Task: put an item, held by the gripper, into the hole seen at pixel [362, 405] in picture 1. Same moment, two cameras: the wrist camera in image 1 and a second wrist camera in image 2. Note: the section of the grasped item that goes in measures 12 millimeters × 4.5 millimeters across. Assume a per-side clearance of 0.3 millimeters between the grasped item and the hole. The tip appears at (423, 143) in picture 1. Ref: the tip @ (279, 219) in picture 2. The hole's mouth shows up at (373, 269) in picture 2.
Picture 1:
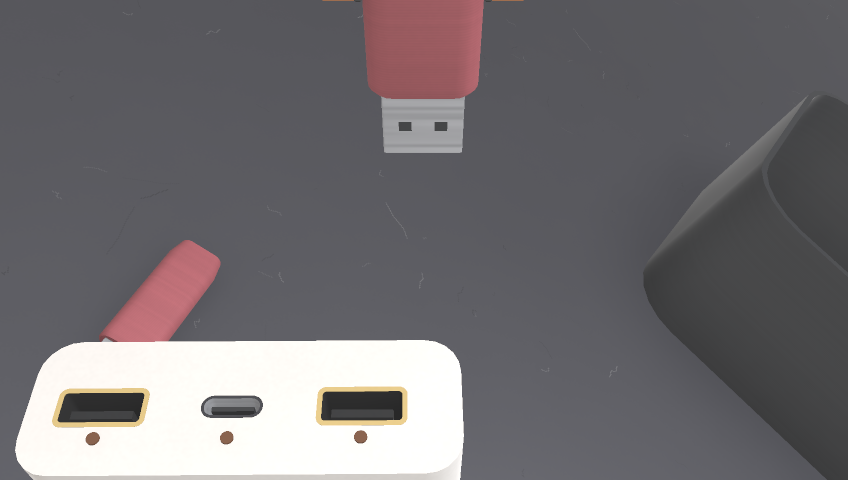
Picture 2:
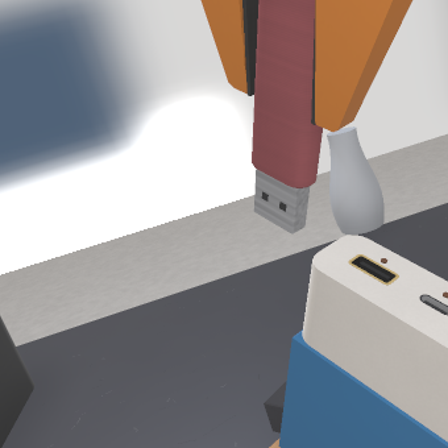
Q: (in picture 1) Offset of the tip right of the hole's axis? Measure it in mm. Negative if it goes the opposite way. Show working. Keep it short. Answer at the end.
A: Tip at (423, 143), hole at (362, 405)
Gap along the axis ≈ 25.7 mm
Pushed straight in, it lands at (423, 246)
Its miss has a component of 68.1 px right
Scale that way ≈ 5.98 px/mm
Offset = 68.1 / 5.98 = 11.4 mm
Answer: 11.4
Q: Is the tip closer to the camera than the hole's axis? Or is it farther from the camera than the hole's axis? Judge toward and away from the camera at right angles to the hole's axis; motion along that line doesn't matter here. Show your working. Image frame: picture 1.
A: Picture 1: tip at (423, 143), hole at (362, 405)
Picture 2: tip at (279, 219), hole at (373, 269)
Let g be the gap along the axis, d the offset away from picture 1's camera, and s the offset to the right in picture 1
s ≈ 11.4 mm
In picture 1 it looks 38.3 mm out along the axis: 0.47 g + 0.88 d - 0.08 s = 38.3
In picture 2 it looks 6.2 mm out along the axis: 0.8 g - 0.55 d + 0.24 s = 6.2
Solving: g = 25.6 mm, d = 30.9 mm
Answer: farther
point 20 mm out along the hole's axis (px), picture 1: (353, 336)
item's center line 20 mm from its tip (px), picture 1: (423, 38)
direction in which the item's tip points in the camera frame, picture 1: [0.00, 0.63, 0.77]
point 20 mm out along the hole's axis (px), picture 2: (387, 208)
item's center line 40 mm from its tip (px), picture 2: (294, 34)
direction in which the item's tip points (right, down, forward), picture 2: [-0.08, 0.78, 0.62]
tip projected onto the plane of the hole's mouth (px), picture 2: (271, 304)
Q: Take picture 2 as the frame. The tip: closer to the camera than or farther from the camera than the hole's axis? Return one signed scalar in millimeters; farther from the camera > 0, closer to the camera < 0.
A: -21.2
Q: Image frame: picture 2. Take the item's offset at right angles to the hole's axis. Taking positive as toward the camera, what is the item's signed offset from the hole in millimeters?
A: +21.2 mm
